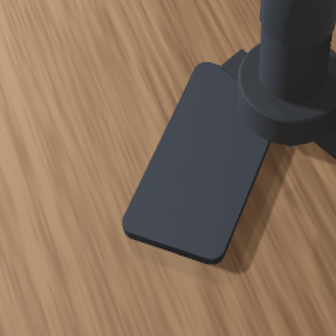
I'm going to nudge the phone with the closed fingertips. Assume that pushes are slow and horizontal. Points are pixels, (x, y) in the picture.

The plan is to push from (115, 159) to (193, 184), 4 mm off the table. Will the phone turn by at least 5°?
Yes.

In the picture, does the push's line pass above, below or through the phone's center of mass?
Below it

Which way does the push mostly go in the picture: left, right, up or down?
right
